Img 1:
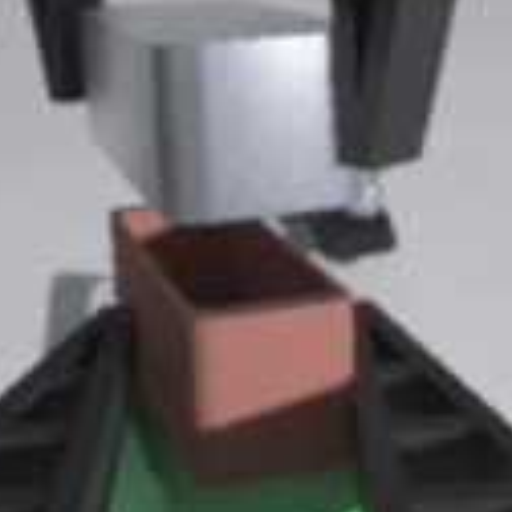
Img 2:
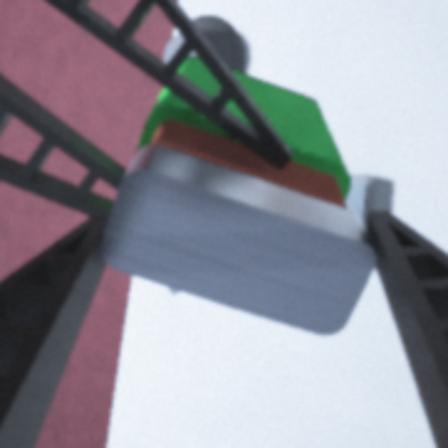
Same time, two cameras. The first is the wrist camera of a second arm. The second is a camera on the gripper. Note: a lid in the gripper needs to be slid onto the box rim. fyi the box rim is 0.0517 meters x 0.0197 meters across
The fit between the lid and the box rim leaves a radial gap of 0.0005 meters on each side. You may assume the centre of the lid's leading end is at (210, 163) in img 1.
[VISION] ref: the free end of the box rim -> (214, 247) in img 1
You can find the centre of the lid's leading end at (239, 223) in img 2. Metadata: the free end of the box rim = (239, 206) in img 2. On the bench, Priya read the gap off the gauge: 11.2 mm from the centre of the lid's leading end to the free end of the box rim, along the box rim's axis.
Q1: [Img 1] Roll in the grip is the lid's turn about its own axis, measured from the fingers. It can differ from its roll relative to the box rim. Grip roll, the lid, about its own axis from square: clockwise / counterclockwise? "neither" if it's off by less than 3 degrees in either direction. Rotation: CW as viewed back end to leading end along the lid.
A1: clockwise
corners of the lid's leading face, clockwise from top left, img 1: (83, 134), (238, 118), (384, 203), (168, 229)
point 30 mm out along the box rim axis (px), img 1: (203, 16)
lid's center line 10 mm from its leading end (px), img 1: (206, 85)
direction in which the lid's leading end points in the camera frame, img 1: [0.05, 0.96, 0.26]
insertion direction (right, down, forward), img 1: [0.05, 0.96, 0.26]
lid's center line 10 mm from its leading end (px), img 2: (238, 241)
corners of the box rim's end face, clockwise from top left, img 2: (152, 136), (351, 204), (321, 271), (129, 207)
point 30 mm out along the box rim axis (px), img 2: (238, 258)
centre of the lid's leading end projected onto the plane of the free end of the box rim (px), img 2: (240, 206)
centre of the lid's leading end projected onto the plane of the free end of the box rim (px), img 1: (214, 247)
